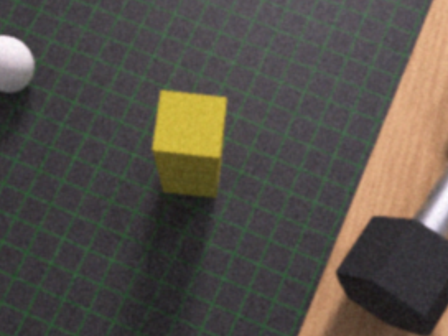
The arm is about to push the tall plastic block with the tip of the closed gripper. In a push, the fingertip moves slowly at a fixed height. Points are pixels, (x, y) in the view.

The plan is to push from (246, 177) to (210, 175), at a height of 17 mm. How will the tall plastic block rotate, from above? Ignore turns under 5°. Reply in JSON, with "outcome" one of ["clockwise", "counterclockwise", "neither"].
{"outcome": "clockwise"}
